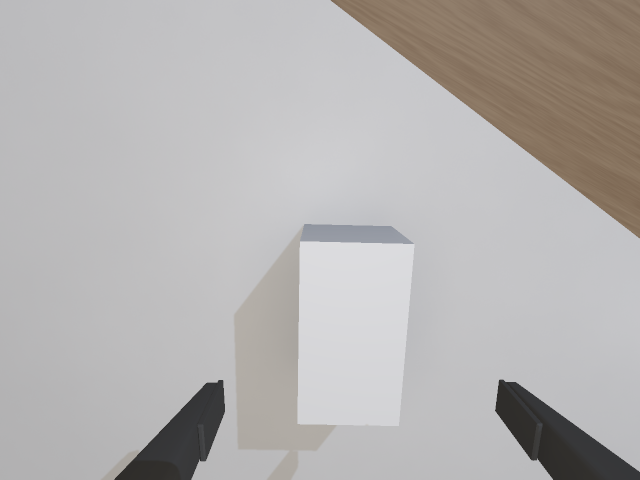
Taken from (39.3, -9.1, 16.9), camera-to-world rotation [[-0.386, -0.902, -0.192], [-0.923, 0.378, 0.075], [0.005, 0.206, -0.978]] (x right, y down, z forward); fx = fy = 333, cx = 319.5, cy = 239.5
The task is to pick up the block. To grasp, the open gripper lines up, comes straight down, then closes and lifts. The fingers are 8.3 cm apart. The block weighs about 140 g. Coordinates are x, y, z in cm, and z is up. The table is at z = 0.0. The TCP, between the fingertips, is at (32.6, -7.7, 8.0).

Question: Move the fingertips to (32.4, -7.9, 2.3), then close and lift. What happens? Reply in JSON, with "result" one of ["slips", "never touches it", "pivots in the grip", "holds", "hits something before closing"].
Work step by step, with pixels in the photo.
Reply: Open fingertips: (263, 318) and (439, 318)
Their height above the table: 2.3 cm
Way in: clear.
The fingers overlap it by 1.9 cm from their tips.
Width at the pads: 4.4 cm
Once gripped, the pads press on it head-on.
Weight: about 140 g
Center of mass: (348, 317), 0.2 cm horizontally from the middle of where it's gripped
The pads can hold that.
Answer: {"result": "holds"}

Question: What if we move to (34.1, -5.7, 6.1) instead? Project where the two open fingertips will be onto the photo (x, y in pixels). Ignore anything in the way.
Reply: (168, 345) and (401, 344)

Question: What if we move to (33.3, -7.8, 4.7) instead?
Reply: (240, 325) and (449, 325)
